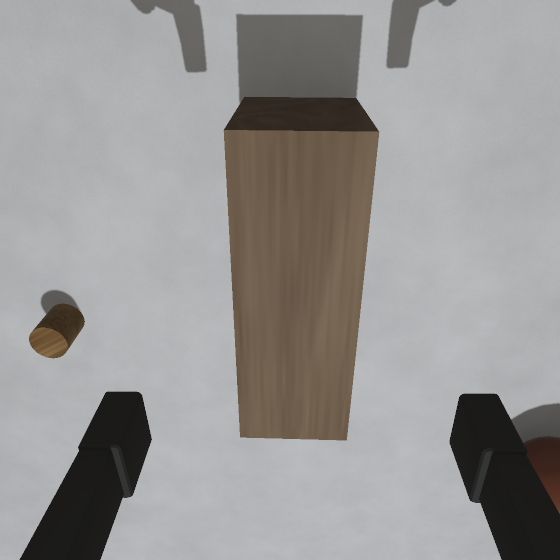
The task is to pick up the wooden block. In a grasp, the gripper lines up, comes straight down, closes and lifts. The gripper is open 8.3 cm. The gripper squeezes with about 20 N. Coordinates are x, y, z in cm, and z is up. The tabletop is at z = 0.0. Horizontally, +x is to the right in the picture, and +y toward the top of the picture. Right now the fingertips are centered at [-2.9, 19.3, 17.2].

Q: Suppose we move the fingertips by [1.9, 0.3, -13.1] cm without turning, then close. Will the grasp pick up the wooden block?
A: No

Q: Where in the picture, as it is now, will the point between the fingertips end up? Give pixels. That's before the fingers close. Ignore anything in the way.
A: [336, 221]
